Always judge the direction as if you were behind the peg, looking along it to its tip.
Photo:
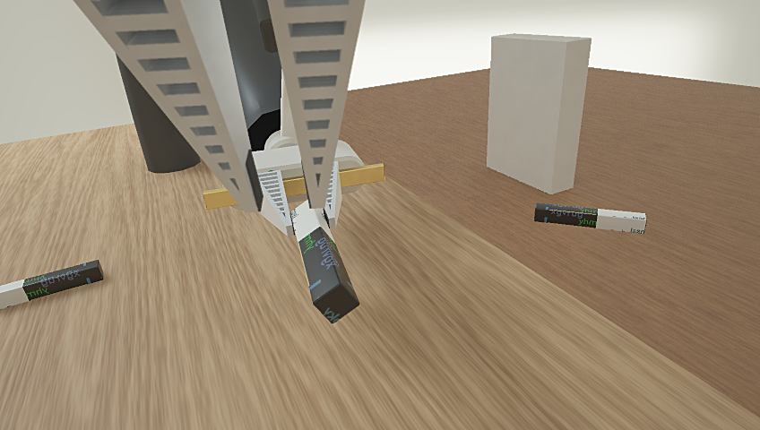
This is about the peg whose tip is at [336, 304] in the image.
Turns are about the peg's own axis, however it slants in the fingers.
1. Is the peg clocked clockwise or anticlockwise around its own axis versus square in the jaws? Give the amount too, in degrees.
clockwise, 28°
